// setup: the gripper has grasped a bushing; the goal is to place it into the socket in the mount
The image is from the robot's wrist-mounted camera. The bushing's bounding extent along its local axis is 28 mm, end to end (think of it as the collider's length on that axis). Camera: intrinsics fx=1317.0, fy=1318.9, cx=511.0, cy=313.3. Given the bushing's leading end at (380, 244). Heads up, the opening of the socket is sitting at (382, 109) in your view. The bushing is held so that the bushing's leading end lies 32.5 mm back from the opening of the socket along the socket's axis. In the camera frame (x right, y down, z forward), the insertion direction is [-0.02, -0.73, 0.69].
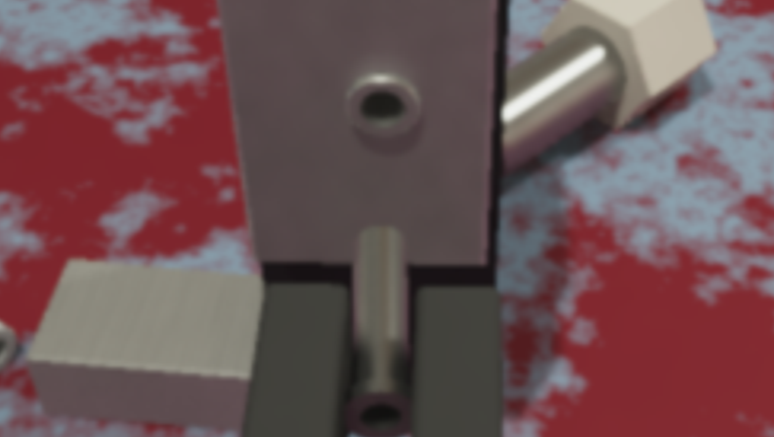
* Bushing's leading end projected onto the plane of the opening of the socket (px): (391, 88)
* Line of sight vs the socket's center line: 37.9°
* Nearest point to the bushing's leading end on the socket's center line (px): (370, 266)
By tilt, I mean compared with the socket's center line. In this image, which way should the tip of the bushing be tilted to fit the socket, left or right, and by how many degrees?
Right, 2.9 degrees
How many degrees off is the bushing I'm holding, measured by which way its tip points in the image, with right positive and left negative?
-2.9°
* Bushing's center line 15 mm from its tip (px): (380, 330)
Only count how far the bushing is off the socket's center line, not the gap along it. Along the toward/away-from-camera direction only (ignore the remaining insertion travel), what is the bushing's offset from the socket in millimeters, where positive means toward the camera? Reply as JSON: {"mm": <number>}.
{"mm": 4.0}
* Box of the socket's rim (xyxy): [360, 90, 405, 127]
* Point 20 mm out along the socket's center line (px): (375, 201)
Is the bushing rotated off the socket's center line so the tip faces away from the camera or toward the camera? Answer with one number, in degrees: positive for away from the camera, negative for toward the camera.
1.3
